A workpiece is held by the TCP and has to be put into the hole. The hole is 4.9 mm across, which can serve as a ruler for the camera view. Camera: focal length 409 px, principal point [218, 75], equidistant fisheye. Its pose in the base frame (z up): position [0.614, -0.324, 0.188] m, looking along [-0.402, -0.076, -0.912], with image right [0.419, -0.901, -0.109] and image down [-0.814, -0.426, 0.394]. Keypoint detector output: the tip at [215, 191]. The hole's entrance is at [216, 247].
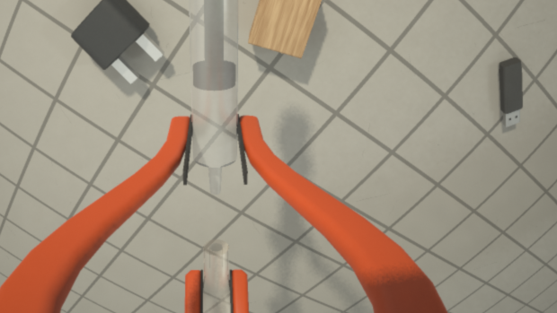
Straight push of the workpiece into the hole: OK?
Yes. It's lined up and straight, so push it straight in.
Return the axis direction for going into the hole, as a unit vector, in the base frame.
[-0.89, -0.43, 0.11]
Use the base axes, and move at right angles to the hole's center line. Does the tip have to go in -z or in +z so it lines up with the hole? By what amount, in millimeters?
0.0 mm
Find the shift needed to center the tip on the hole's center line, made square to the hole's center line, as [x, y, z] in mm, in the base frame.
[0.0, 0.0, 0.0]
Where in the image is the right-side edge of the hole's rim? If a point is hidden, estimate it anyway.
[222, 247]
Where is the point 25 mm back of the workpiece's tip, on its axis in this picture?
[214, 126]
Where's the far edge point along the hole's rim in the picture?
[215, 243]
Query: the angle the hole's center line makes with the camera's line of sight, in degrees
49
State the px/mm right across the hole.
2.7
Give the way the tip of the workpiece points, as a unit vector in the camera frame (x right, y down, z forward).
[0.00, 0.96, 0.29]
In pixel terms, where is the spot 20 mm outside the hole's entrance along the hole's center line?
[215, 204]
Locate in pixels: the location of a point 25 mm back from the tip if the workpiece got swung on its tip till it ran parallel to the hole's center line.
[214, 126]
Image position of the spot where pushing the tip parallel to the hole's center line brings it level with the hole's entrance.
[216, 247]
